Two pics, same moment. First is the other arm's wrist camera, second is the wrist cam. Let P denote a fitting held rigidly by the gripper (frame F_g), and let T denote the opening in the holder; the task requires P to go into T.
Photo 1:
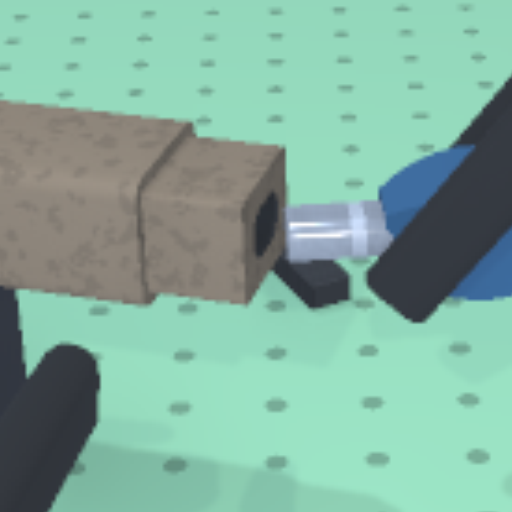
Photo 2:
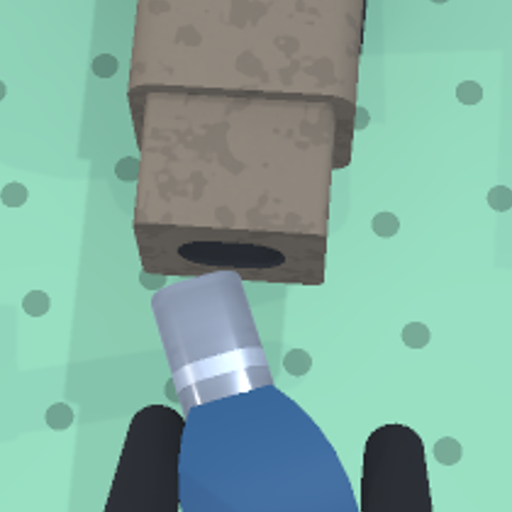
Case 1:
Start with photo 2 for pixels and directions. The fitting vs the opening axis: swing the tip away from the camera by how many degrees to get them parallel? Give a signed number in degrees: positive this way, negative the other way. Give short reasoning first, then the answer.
If it were straight, the fitting would be seen about 72° from end-on
It's seen about 71° from end-on
Its tail end leans 72 - 71 = 1° toward the camera, so its tip points away from the camera
So: -1
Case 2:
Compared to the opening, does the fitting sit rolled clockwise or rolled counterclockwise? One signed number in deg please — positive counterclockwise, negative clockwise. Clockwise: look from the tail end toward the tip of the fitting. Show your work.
Across its tip, its midline runs from (152, 299) to (236, 275)
Matched to the opening, that would run from (152, 299) to (236, 274)
So it's rolled about 1° clockwise
So: -1
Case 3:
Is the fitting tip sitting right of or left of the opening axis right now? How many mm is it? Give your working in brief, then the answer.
Tip at (194, 287), opening at (231, 255)
Gap along the axis ≈ 4.1 mm
Pushed straight in, it lands at (198, 249)
Its miss has a component of 33.7 px left
Scale that way ≈ 9.64 px/mm
Offset = 33.7 / 9.64 = 3.5 mm
So: 3.5 mm left
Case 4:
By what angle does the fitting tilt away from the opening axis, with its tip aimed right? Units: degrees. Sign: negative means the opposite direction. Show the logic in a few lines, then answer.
Tip at (194, 287)
20 mm back along its center line: (250, 469)
If it were straight, that would be at (176, 477)
The difference has a component of 72.9 px right
At about 10.07 px/mm, that's 72.9 / 10.07 = 7.2 mm
Its tail end leans asin(7.2 / 20) = 21° that way, so its tip points left
So: -21
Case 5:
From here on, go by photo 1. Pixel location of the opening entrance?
(265, 224)
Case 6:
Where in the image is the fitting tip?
(286, 233)
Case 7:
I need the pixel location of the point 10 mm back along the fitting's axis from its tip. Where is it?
(359, 229)
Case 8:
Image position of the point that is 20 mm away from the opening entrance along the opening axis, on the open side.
(405, 242)
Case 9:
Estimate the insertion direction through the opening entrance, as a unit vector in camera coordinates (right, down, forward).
[-0.96, -0.13, 0.23]
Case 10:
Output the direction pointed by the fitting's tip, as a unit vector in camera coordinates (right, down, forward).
[-0.99, 0.06, -0.08]
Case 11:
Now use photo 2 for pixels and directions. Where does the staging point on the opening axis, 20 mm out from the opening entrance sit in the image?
(214, 442)
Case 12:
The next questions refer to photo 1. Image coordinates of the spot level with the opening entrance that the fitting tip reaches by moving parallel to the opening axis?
(258, 230)
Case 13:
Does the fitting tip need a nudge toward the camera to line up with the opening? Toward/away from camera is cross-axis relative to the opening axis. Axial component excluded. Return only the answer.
No
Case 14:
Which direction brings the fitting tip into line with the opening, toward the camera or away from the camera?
Away
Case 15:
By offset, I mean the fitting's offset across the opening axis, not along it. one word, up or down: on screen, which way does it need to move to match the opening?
up
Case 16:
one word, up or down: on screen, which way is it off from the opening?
down
